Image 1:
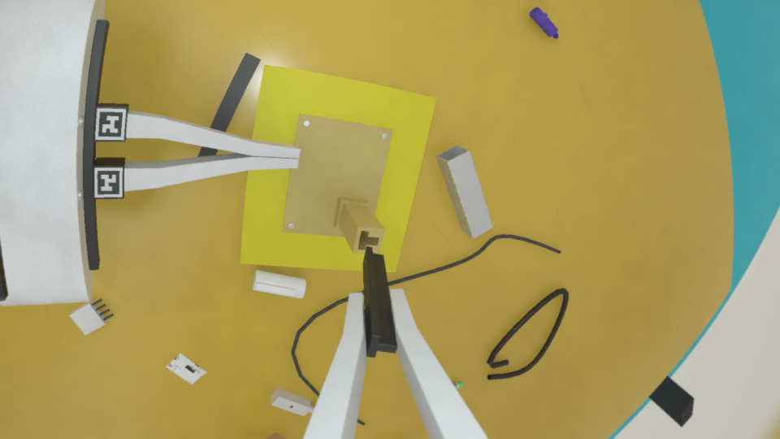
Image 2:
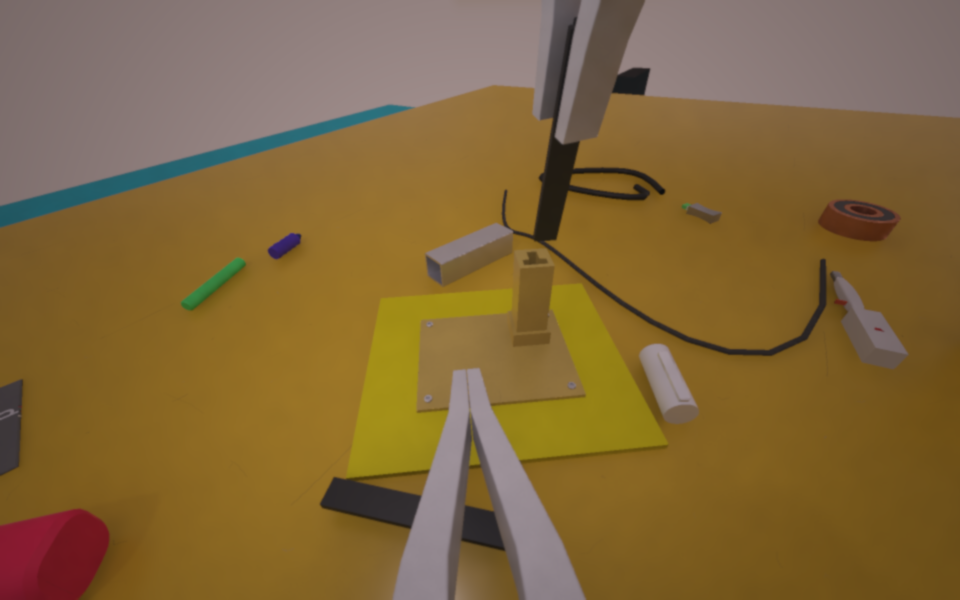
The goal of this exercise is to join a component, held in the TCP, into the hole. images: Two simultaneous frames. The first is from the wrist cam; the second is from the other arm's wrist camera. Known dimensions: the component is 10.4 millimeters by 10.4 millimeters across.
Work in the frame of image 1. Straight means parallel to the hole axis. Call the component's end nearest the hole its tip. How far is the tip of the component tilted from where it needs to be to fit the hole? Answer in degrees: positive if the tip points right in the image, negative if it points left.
+14°
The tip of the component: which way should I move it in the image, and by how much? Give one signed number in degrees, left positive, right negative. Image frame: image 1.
14°
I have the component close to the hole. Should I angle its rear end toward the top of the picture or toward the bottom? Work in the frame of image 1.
Bottom
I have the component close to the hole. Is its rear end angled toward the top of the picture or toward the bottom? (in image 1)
Top
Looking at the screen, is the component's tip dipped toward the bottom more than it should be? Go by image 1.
Yes
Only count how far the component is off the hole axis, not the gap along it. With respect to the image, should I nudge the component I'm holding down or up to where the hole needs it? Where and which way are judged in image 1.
up
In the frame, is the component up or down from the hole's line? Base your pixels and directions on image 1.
It's down from the line in the frame.
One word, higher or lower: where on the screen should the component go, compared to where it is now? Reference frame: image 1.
higher
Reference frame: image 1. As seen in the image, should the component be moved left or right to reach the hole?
Right
